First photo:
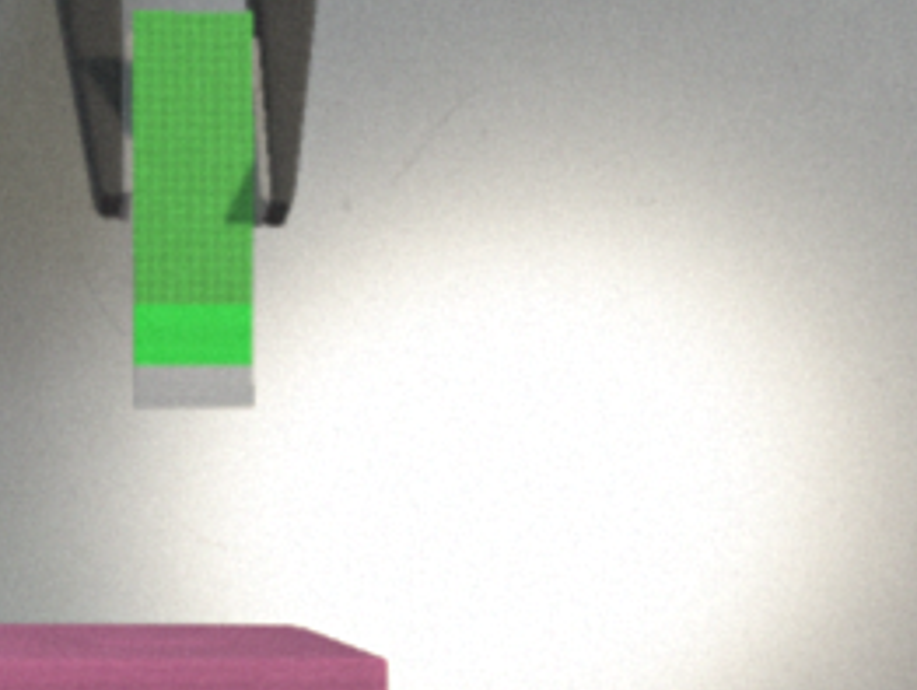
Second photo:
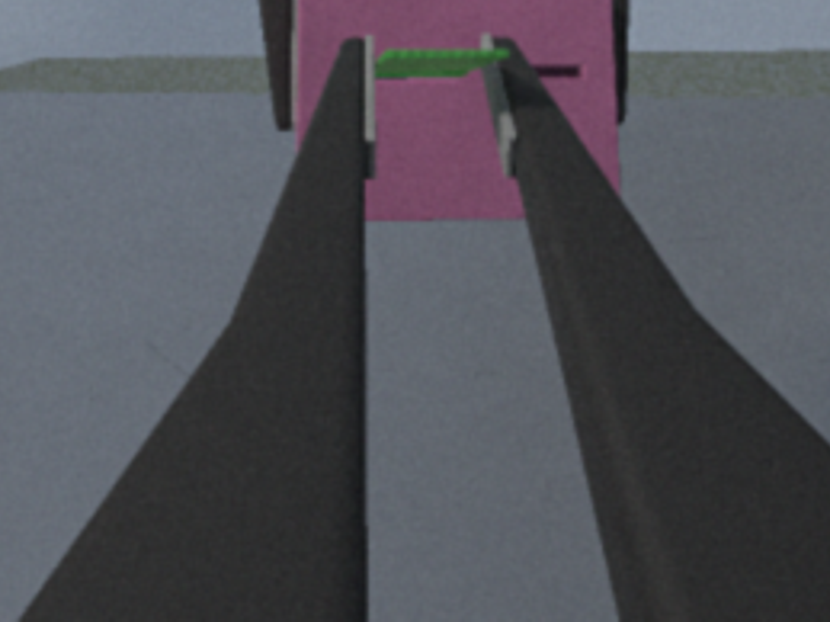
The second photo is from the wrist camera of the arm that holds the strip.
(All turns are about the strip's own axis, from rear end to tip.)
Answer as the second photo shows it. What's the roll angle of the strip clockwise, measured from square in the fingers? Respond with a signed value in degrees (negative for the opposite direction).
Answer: 0
